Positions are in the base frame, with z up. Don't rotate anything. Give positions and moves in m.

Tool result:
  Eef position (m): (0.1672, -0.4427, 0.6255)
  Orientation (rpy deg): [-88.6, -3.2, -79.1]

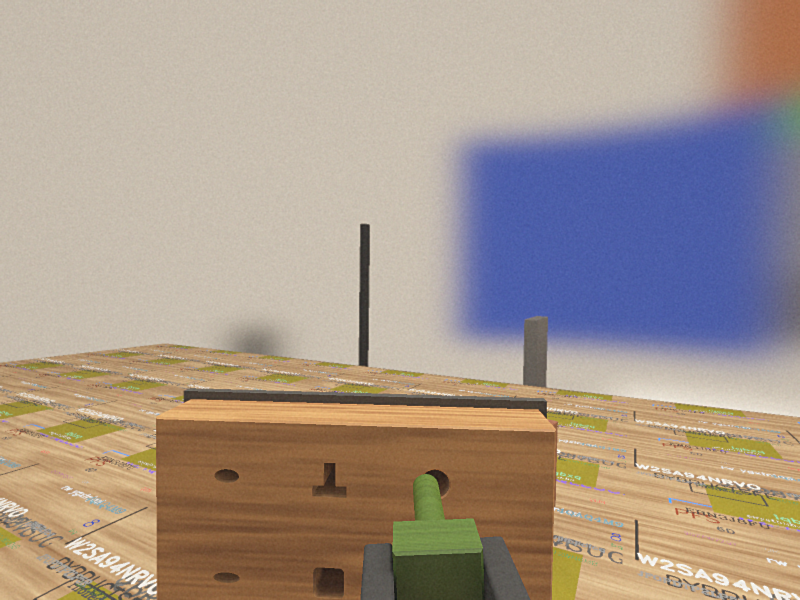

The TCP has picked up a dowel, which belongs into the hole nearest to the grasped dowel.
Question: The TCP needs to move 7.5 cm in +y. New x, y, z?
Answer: (0.1672, -0.3677, 0.6255)
